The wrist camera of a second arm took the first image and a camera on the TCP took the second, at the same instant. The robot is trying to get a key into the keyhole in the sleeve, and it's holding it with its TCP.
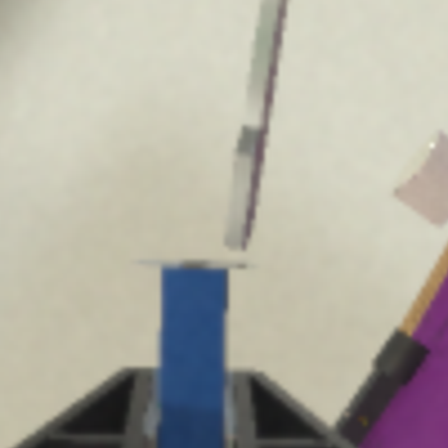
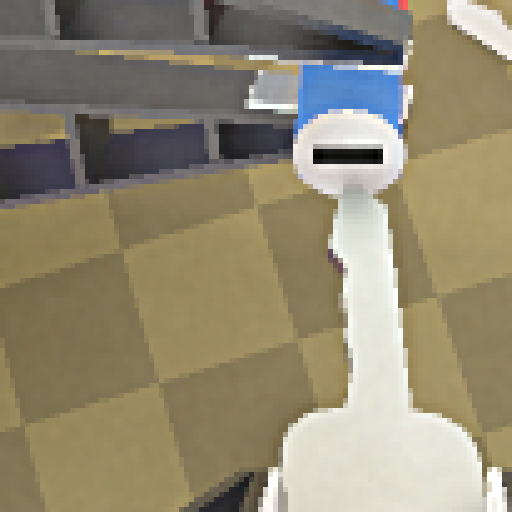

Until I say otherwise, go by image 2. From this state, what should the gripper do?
Tilt the key's back end 6° left and 8° toward the camera, pivoting on its tip. Twist it 11° counterclockwise, as seen from its back end. Shift the key 4.3 mm toward the camera. Then guide it straight in.

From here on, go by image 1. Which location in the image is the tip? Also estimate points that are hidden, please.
[234, 247]

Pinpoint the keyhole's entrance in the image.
[195, 264]

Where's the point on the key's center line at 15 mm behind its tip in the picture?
[255, 115]

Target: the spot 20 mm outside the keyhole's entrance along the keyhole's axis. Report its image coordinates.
[199, 83]

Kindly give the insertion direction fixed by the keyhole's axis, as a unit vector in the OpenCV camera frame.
[-0.02, 0.99, 0.10]

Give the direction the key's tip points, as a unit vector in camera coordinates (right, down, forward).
[-0.16, 0.99, 0.01]

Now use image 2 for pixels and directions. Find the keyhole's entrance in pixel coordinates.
[348, 155]

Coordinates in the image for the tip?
[351, 191]

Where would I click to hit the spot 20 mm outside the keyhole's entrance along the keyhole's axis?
[345, 264]

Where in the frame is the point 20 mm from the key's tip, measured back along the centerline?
[364, 319]

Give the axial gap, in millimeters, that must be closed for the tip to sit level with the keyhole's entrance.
1.9 mm

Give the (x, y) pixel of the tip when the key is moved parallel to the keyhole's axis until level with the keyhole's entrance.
[351, 182]

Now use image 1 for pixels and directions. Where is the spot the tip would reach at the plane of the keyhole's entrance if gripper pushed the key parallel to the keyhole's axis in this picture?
[234, 264]

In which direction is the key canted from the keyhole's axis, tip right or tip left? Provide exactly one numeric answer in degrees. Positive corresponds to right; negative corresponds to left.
-8
